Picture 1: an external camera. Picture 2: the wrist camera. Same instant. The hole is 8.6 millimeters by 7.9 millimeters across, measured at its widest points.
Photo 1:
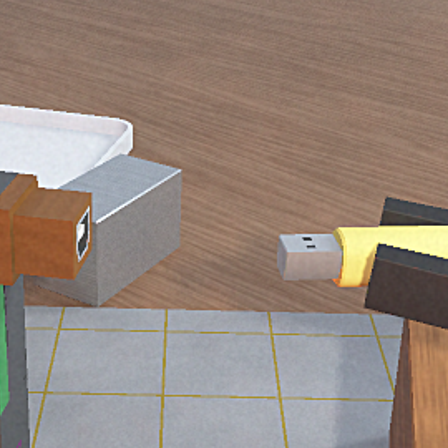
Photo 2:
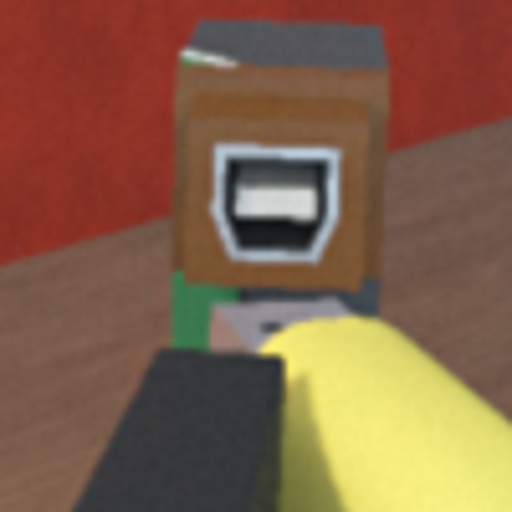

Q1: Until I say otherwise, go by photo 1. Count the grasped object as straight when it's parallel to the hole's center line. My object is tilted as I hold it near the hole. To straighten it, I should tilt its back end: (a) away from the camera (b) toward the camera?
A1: b
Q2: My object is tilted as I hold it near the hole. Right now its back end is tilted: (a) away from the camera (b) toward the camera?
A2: a
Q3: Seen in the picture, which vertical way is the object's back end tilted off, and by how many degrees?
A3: Up, 7°
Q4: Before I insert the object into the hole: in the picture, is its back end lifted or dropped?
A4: Lifted
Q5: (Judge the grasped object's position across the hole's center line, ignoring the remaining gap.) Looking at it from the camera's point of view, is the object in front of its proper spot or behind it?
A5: behind
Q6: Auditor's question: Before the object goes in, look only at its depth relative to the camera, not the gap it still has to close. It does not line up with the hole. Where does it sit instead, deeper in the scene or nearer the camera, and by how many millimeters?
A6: Deeper in the scene, 1 mm
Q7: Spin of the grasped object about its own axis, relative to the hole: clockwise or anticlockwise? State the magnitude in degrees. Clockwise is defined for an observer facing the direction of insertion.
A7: 0°
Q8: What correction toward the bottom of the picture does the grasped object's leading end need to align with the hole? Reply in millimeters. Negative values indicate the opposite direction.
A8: 0
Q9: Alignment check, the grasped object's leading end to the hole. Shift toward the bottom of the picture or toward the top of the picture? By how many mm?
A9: 0 mm
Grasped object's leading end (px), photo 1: (281, 258)
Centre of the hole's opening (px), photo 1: (83, 235)
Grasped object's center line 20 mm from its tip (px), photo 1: (372, 256)
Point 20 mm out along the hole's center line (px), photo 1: (173, 245)
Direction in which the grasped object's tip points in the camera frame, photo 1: [-0.99, 0.01, -0.14]
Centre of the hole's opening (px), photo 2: (275, 204)
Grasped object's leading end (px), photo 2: (271, 358)
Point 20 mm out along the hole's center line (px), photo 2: (268, 260)
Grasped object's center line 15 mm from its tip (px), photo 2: (346, 436)
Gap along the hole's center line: 43 mm
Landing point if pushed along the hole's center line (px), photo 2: (285, 214)
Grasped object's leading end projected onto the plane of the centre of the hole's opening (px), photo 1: (84, 237)
